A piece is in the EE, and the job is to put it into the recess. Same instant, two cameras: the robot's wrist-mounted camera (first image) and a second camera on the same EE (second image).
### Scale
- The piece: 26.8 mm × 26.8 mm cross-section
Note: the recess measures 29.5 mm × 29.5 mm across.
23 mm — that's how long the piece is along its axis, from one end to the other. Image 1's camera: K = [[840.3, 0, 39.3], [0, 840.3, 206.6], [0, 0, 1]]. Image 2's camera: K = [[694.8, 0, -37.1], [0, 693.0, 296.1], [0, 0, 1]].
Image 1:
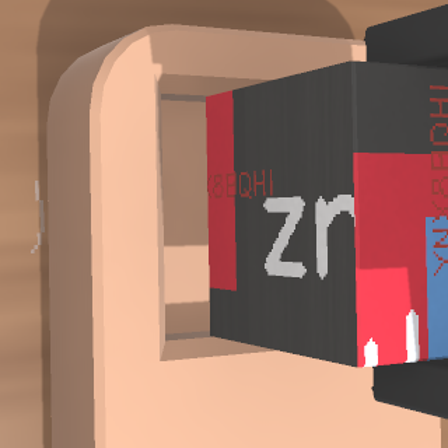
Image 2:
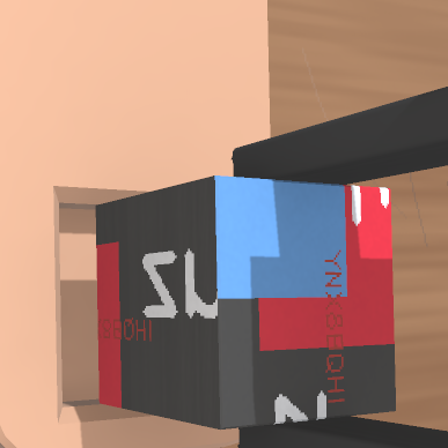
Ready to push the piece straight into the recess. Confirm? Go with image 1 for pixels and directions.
Yes. It's lined up and straight, so guide it straight in.

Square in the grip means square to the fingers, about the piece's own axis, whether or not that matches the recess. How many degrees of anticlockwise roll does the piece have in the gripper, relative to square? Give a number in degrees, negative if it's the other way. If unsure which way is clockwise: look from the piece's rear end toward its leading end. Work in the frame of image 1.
0

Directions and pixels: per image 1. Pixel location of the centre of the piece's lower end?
(302, 214)

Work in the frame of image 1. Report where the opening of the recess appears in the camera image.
(275, 215)

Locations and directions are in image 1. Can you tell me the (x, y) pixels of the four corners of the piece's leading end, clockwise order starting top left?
(204, 97), (386, 105), (391, 321), (208, 335)

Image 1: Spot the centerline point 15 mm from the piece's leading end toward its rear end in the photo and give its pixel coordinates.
(401, 213)

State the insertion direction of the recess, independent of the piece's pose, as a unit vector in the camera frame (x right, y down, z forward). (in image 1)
[-0.38, 0.02, 0.92]

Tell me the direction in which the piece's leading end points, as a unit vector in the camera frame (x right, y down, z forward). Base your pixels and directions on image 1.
[-0.38, 0.02, 0.92]

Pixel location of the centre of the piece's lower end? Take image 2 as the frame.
(176, 302)

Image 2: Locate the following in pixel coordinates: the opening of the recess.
(153, 303)

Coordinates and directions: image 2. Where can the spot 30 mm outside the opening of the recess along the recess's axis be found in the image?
(327, 300)

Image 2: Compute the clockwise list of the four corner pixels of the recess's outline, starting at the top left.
(65, 200), (228, 208), (232, 395), (69, 409)

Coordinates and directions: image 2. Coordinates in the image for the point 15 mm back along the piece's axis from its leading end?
(257, 301)

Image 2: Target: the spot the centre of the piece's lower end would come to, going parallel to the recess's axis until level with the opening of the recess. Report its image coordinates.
(153, 303)

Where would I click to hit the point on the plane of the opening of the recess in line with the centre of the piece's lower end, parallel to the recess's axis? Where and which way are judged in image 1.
(275, 215)
